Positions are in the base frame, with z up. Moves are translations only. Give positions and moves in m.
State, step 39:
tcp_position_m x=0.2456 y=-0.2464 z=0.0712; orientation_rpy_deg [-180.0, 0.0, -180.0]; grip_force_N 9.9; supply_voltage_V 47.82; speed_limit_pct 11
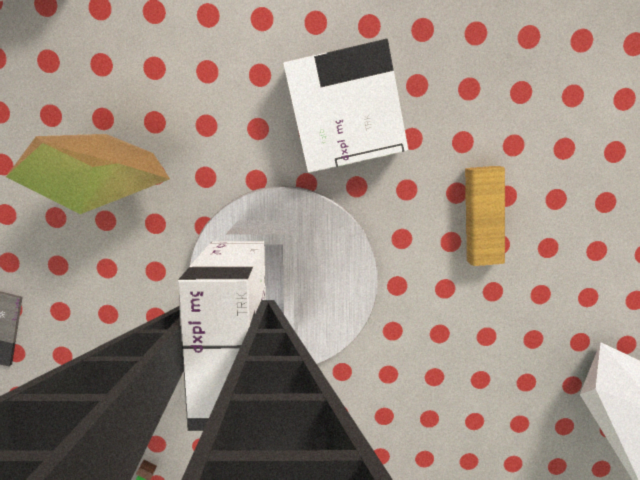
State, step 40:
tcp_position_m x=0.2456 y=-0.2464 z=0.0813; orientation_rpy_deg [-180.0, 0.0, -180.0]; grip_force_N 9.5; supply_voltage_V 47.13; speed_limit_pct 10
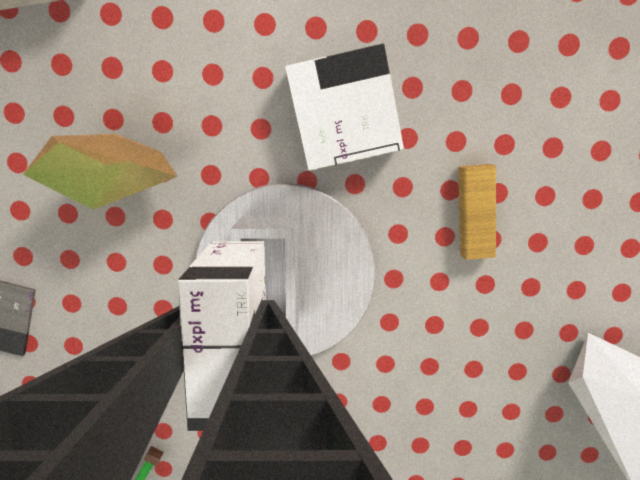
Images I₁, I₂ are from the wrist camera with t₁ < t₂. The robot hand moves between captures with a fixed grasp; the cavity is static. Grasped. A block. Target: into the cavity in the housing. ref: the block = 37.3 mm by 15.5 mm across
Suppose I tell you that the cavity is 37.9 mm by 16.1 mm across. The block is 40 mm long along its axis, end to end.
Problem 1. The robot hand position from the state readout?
x=0.2456 y=-0.2464 z=0.0813

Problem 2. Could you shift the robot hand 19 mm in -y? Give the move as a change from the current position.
x=0.0000 y=-0.0190 z=0.0000
